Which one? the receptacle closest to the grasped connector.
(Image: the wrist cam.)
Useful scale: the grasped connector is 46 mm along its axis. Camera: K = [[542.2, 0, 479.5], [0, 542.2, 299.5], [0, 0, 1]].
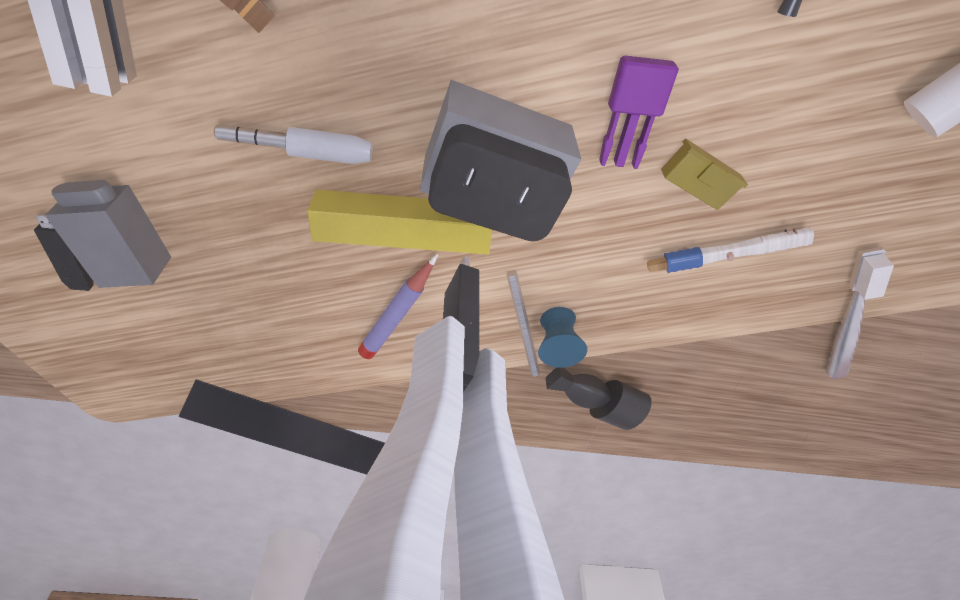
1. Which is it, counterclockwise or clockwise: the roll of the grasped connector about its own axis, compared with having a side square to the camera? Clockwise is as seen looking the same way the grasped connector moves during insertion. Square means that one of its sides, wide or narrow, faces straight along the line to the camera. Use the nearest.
Clockwise

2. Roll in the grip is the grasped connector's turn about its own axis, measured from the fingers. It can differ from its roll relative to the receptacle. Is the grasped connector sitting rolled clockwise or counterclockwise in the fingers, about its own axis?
Counterclockwise

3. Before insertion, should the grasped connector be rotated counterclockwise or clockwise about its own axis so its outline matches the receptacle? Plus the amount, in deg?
Counterclockwise, 3 deg

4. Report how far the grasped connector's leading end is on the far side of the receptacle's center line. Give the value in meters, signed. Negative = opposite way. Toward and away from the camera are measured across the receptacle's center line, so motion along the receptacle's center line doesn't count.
0.0048

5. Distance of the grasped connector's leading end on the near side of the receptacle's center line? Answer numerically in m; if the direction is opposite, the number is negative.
-0.0048
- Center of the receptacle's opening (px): x=469, y=178
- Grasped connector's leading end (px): x=462, y=266
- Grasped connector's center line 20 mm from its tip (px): x=460, y=311
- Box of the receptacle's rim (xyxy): [463, 168, 476, 188]
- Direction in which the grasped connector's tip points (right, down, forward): [0.00, -0.68, 0.73]
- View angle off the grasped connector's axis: 39 deg
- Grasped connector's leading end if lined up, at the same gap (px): x=467, y=253
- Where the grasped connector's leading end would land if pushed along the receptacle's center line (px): x=465, y=189
